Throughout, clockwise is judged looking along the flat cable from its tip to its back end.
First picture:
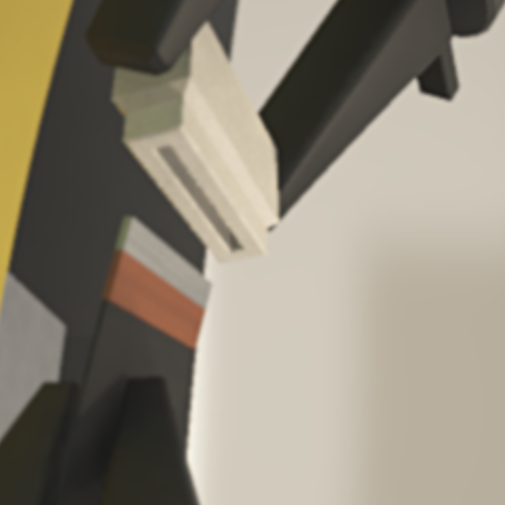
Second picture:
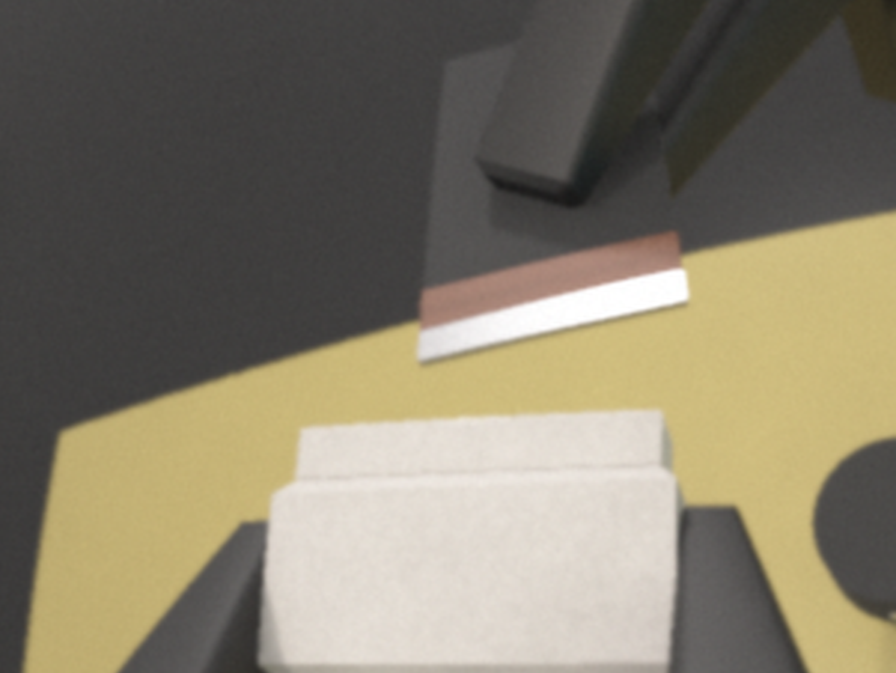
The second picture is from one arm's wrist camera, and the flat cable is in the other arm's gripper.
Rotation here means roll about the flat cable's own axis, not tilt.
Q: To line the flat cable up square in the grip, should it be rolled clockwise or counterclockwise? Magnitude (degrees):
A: 11 degrees counterclockwise
